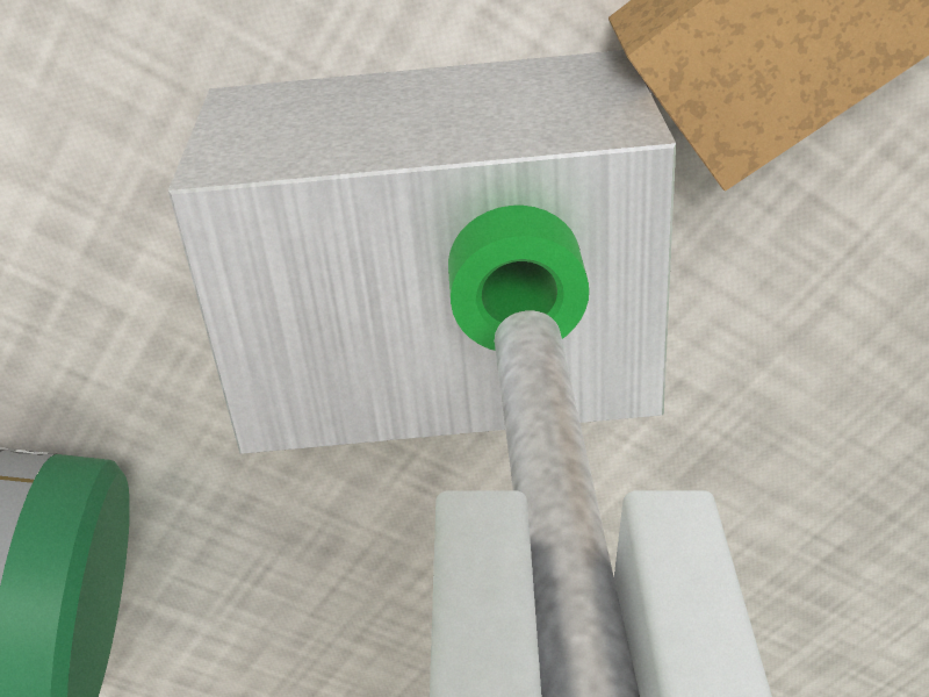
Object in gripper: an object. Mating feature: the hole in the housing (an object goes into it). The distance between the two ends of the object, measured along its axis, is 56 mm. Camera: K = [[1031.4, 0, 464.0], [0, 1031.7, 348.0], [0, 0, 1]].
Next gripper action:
It's lined up and straight, so push it straight in.
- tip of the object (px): x=527, y=338
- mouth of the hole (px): x=520, y=297
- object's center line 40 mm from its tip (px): x=575, y=615
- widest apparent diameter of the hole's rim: 76 px
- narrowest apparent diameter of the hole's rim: 64 px
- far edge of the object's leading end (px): x=531, y=364
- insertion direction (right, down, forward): [-0.05, -0.58, 0.81]
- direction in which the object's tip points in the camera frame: [-0.05, -0.58, 0.81]
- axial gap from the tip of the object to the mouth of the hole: 9 mm
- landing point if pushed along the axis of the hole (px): x=520, y=295
